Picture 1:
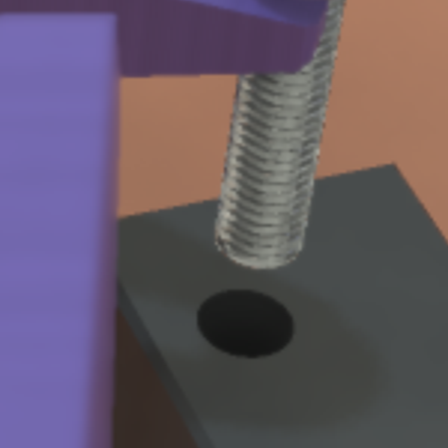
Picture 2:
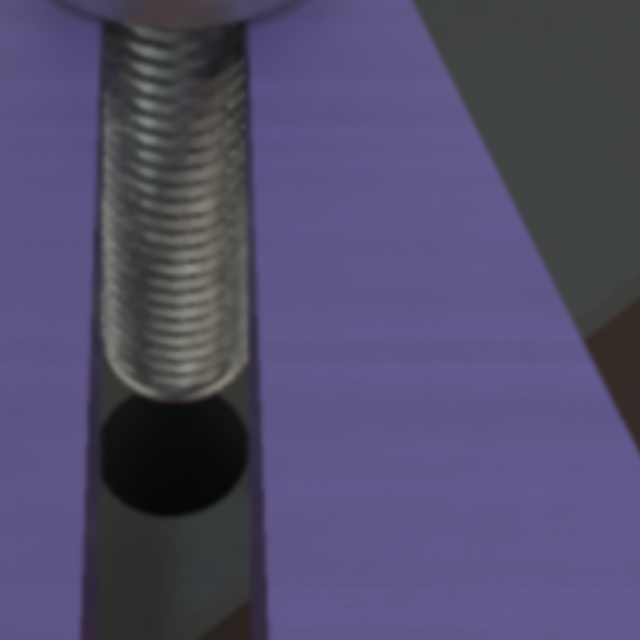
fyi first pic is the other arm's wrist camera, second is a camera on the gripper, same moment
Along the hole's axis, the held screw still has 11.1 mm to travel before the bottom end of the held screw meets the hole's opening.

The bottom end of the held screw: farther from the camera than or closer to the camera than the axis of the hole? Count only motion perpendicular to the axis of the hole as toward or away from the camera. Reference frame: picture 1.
Closer

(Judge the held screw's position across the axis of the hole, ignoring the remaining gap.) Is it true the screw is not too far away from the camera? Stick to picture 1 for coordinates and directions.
Yes

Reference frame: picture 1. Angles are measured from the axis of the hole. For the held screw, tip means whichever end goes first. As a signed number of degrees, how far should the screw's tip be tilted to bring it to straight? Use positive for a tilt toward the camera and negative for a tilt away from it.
+4°

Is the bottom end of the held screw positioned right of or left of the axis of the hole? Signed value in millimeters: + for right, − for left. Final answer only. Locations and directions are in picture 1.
-0.2
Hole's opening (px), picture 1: (245,323)
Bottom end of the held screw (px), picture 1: (258,239)
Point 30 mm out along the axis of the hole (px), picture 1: (290,65)
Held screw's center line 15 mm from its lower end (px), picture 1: (278,116)
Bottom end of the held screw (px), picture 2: (176,343)
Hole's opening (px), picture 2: (172,449)
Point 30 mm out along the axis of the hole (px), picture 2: (126,130)
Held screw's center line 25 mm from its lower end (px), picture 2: (176,47)
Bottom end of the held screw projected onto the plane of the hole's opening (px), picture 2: (190,448)
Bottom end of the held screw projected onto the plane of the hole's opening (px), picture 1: (242,330)
